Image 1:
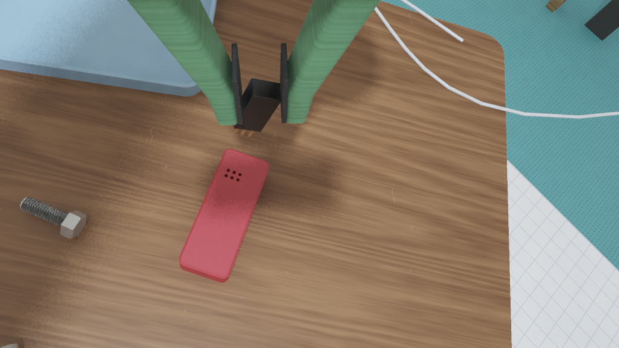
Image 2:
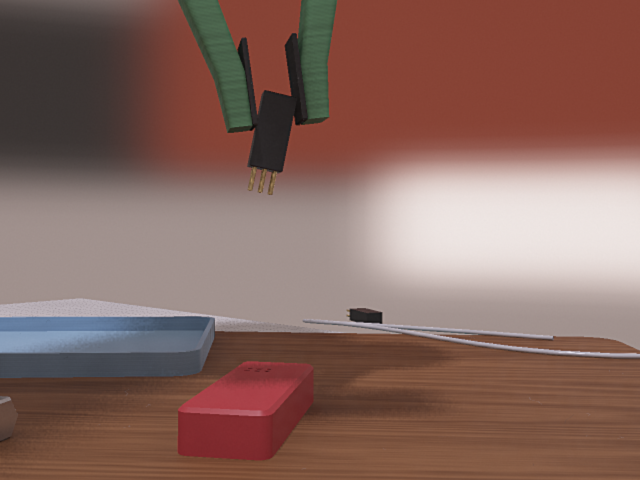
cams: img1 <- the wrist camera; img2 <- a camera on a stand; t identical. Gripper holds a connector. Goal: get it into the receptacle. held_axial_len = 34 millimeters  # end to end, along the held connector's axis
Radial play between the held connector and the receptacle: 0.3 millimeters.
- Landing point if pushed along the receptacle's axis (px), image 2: x=258, y=372
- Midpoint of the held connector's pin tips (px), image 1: x=241, y=130
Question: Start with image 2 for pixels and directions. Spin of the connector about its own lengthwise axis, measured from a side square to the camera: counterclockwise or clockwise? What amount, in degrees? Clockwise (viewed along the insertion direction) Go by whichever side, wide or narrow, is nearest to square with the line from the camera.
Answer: 6 deg counterclockwise
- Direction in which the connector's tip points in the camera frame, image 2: [-0.20, 0.98, -0.01]
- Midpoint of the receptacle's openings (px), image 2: x=258, y=369
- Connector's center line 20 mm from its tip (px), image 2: x=271, y=135
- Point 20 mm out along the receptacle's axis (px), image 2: x=258, y=313
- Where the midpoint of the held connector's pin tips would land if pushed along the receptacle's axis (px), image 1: x=232, y=183
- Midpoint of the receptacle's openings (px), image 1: x=233, y=174
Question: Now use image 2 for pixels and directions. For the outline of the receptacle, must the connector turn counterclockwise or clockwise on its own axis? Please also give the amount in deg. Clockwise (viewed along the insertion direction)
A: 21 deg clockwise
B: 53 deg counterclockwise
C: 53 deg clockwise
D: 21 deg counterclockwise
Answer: A
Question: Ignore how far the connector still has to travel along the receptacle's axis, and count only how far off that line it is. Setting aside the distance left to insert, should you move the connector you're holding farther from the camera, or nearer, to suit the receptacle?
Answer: Farther
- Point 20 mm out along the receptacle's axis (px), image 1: x=235, y=160
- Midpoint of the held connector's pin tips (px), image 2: x=259, y=192
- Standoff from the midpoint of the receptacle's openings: 62.2 mm
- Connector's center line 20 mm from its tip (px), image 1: x=255, y=107
